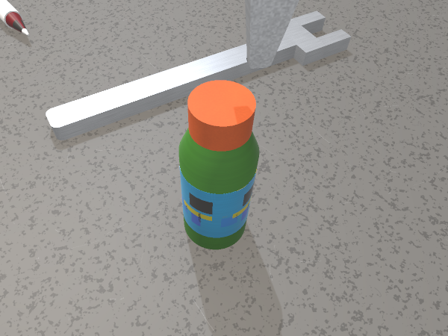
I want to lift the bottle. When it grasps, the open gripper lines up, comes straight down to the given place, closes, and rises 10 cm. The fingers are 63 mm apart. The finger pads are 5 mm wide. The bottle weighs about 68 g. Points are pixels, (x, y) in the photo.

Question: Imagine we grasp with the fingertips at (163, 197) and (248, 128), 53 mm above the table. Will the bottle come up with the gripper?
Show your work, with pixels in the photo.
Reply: Way in: clear.
The fingers overlap it by 43 mm from their tips.
Width at the pads: 37 mm
Once gripped, the pads press on it about 15° from head-on.
Weight: about 68 g
Center of mass: (217, 179), 6 mm horizontally from the middle of where it's gripped
The pads can hold that.
Answer: Yes
